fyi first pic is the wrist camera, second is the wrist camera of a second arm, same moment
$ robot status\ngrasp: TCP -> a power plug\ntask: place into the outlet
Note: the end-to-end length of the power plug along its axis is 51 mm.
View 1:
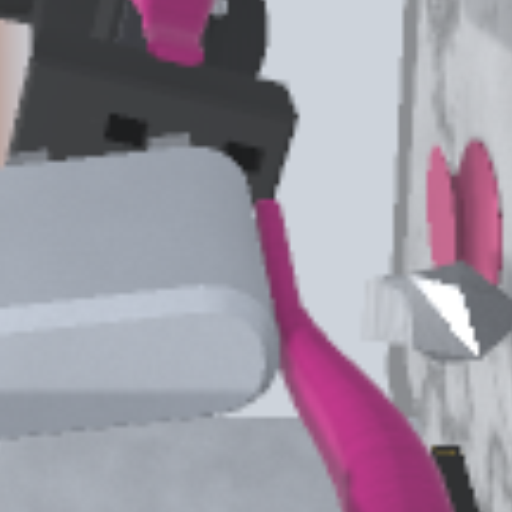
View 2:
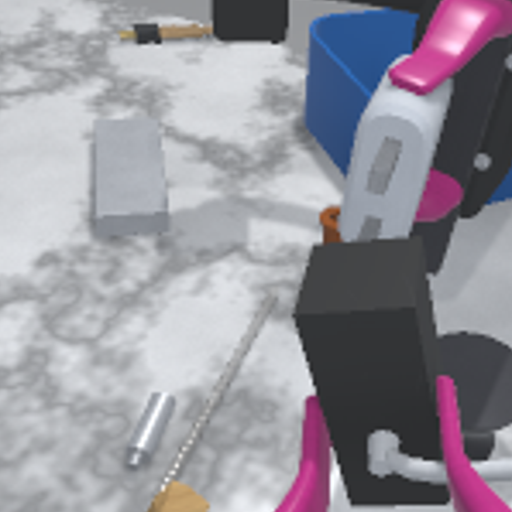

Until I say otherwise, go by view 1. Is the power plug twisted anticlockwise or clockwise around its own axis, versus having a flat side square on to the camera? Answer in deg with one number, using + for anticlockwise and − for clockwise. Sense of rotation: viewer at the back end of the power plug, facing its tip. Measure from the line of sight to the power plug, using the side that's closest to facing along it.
11

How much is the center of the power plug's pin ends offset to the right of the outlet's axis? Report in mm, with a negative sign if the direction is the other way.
-14.2

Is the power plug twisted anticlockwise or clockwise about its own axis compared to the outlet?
Anticlockwise

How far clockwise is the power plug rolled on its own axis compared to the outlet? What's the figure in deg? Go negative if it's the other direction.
-21

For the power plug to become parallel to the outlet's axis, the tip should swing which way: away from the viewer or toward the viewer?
Away

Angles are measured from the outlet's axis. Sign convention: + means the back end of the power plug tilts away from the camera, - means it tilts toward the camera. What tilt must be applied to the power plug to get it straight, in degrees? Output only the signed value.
-7

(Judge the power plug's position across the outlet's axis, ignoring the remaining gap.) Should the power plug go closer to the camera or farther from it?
Farther

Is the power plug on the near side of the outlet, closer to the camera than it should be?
Yes

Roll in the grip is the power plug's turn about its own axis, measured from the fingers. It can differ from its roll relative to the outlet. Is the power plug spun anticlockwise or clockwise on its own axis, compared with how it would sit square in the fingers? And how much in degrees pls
0°

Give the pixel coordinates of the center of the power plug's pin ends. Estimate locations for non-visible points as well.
[100, 153]

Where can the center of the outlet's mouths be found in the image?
[184, 144]

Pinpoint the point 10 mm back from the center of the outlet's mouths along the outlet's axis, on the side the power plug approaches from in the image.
[186, 165]

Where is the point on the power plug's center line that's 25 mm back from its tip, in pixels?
[95, 243]

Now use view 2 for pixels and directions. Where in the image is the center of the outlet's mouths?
[393, 360]

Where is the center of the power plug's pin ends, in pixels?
[367, 223]

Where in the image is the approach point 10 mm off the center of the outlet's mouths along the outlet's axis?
[396, 328]

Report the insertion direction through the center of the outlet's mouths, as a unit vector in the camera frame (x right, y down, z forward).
[-0.06, 0.59, -0.81]

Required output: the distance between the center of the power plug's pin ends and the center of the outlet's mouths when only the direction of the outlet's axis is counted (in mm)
27.4 mm

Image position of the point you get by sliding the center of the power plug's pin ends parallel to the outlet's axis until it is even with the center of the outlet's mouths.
[351, 303]

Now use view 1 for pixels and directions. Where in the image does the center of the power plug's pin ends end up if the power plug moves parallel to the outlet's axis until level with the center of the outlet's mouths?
[107, 96]

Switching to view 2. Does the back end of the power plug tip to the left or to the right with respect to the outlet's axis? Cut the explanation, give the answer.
Right

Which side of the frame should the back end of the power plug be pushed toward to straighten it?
Left
